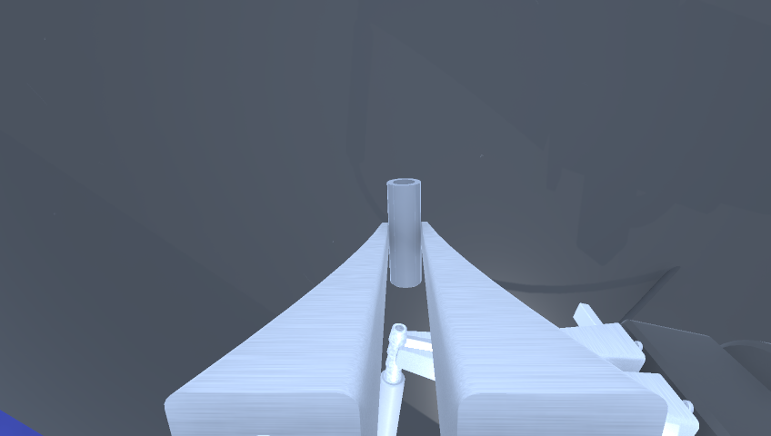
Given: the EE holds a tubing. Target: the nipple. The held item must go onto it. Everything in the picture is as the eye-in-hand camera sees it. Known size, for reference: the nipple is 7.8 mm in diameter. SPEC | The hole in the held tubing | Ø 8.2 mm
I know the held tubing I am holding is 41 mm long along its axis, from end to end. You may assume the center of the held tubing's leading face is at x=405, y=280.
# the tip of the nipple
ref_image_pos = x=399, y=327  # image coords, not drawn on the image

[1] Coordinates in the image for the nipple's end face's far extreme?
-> x=400, y=323

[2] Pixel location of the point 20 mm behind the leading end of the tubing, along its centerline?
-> x=404, y=234

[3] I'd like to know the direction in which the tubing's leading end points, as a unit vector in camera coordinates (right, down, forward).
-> [0.03, 0.95, 0.31]

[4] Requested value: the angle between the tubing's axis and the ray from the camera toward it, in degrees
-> 63

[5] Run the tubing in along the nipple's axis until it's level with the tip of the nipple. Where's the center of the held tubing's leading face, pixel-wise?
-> x=400, y=321

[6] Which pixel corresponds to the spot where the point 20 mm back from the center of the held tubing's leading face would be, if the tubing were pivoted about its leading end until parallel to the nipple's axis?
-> x=412, y=236

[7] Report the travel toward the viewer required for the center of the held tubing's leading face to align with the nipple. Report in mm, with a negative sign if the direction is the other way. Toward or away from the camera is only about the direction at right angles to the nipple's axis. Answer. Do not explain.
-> 4

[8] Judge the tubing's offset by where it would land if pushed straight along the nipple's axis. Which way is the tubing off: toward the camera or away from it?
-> Away from the camera, 4 mm.

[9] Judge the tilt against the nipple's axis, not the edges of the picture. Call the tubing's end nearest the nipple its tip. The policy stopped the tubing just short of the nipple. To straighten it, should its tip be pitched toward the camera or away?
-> Its tip should be pitched away from the camera.

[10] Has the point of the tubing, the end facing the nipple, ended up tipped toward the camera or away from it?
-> Toward the camera

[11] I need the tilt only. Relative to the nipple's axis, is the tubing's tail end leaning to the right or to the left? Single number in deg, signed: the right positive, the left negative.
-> -8
